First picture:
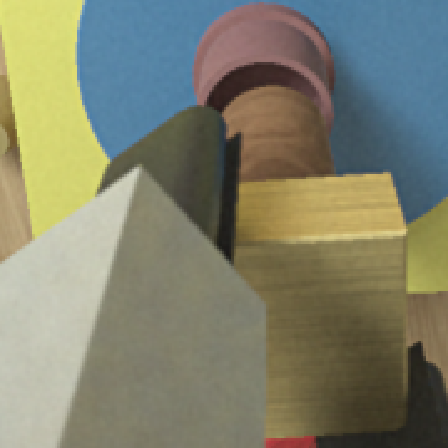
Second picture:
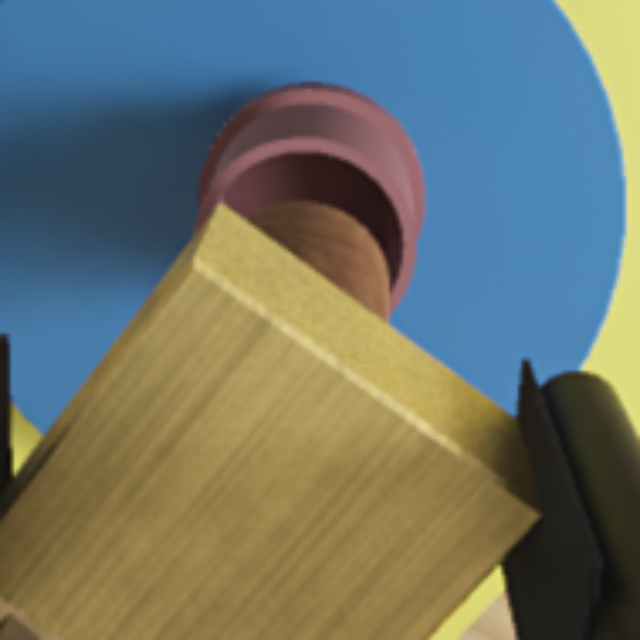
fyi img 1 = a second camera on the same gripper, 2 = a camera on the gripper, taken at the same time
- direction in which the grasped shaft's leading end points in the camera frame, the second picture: [0.05, -0.31, 0.95]
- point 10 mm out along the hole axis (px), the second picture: (301, 273)
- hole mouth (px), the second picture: (305, 247)
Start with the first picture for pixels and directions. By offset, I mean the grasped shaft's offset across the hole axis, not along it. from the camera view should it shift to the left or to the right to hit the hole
to the left
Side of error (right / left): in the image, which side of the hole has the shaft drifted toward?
Right
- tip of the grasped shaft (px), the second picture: (299, 287)
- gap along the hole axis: 9.8 mm
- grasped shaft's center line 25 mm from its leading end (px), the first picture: (276, 209)
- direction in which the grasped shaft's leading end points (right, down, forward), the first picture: [-0.02, -0.34, 0.94]
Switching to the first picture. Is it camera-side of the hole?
Yes.
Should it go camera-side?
No.
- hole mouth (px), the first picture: (263, 118)
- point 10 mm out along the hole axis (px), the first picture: (264, 141)
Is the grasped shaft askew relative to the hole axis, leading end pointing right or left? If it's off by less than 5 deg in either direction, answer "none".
none
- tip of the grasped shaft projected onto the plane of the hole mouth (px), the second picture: (303, 260)
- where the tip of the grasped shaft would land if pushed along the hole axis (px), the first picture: (271, 113)
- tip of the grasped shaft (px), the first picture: (271, 136)
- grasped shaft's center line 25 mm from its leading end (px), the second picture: (281, 373)
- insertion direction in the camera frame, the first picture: [-0.01, -0.33, 0.95]
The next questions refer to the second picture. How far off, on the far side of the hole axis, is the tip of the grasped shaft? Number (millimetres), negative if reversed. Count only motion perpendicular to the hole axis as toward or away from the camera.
1.8
